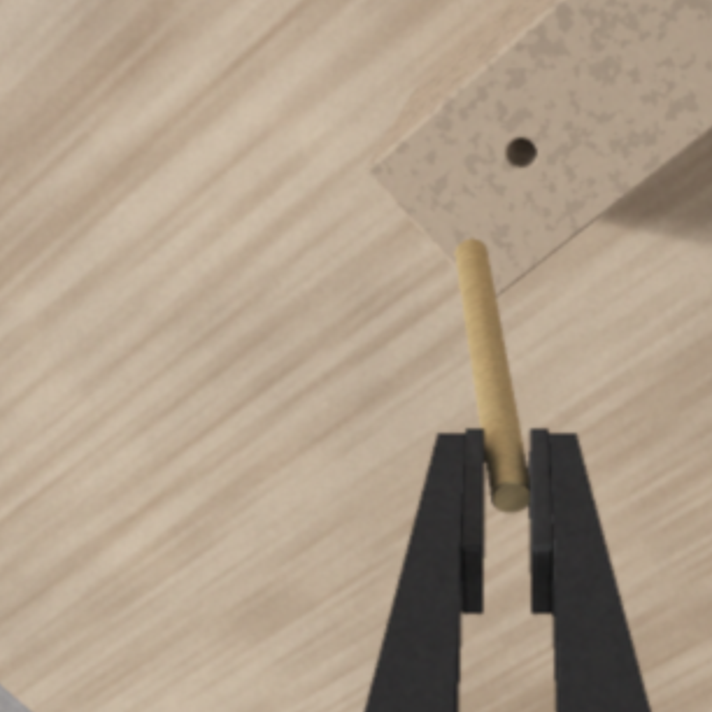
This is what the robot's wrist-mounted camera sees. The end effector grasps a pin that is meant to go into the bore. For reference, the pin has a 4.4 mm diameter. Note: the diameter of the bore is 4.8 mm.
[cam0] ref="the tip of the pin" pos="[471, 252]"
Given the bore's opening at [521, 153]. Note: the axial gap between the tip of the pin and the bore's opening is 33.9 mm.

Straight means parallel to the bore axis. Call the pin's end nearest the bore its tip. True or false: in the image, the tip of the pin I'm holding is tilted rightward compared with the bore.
False
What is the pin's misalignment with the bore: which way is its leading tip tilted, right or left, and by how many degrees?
Left, 14 degrees
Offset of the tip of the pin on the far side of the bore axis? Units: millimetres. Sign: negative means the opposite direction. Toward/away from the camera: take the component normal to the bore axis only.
3.5
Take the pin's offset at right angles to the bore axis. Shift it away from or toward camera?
Toward
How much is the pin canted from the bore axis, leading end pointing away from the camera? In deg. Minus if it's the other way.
-2
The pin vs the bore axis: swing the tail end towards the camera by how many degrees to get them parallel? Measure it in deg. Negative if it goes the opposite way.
2
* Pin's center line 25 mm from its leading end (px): [488, 354]
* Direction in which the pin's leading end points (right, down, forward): [-0.10, -0.60, 0.79]
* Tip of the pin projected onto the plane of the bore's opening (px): [502, 169]
